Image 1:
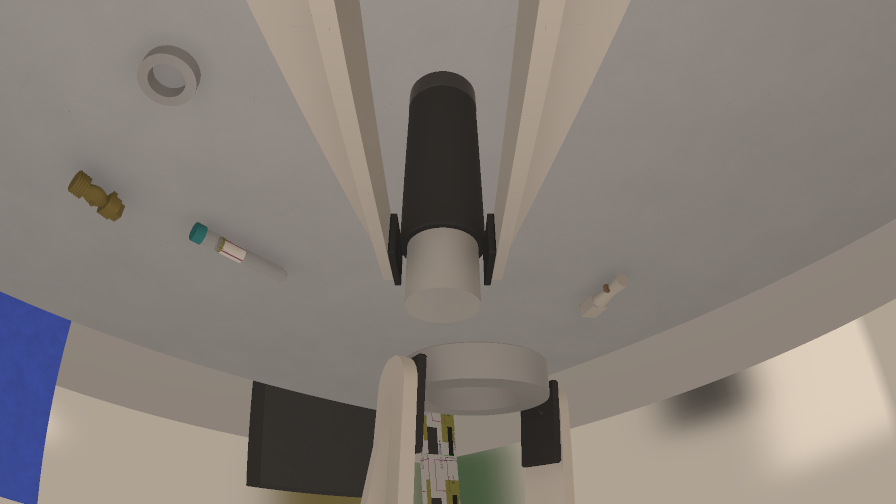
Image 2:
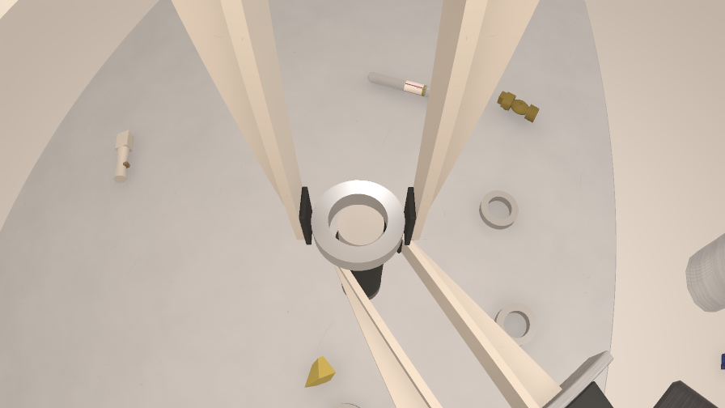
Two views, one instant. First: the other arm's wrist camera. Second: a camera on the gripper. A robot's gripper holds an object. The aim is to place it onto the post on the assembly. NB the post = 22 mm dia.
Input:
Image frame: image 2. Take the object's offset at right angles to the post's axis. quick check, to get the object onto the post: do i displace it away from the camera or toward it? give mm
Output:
away from the camera, 14 mm
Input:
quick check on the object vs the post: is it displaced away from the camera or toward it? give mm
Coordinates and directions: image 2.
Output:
toward the camera, 14 mm
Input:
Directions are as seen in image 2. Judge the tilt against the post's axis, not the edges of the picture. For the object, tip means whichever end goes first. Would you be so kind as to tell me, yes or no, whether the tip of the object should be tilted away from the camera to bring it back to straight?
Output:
Yes
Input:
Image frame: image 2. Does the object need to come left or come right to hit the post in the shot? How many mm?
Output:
Right, 1 mm
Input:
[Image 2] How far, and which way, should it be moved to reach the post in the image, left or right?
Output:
1 mm right
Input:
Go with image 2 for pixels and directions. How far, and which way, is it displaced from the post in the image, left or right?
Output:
1 mm left
